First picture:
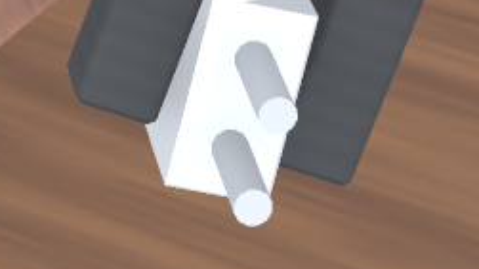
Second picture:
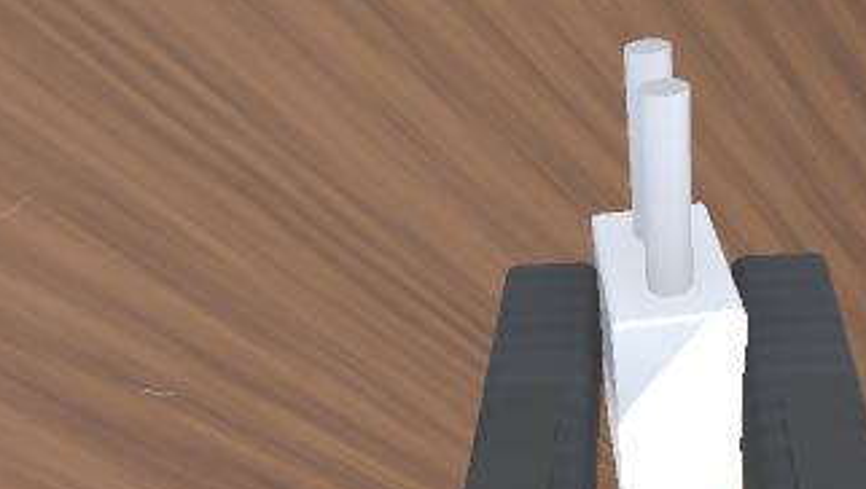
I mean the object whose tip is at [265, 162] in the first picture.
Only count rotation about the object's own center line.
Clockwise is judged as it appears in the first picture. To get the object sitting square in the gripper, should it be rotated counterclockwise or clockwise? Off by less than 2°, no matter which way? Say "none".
clockwise
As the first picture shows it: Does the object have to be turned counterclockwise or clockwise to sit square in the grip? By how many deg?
clockwise, 7°
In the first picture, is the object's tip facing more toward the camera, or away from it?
toward
